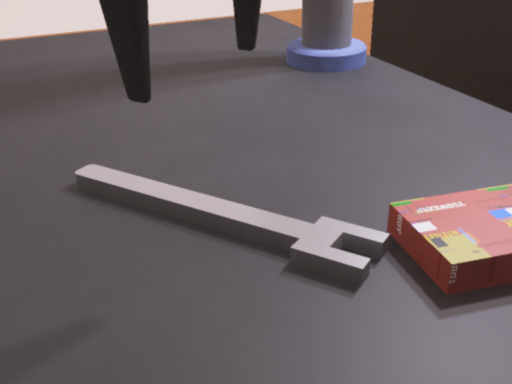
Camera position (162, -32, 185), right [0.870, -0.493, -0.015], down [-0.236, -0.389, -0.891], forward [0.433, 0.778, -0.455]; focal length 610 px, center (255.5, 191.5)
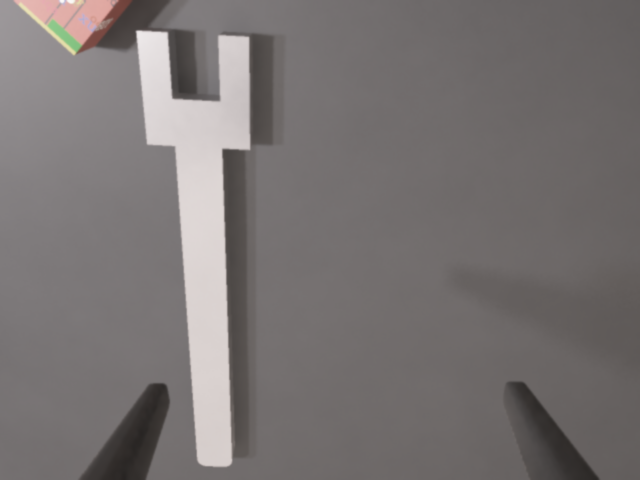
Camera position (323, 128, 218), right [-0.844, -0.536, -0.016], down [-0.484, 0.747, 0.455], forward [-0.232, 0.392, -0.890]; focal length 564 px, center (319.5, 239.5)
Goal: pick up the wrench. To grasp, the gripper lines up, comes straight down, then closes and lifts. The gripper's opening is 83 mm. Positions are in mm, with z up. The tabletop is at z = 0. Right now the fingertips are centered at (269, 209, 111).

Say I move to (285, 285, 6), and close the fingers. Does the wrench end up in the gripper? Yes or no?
Yes
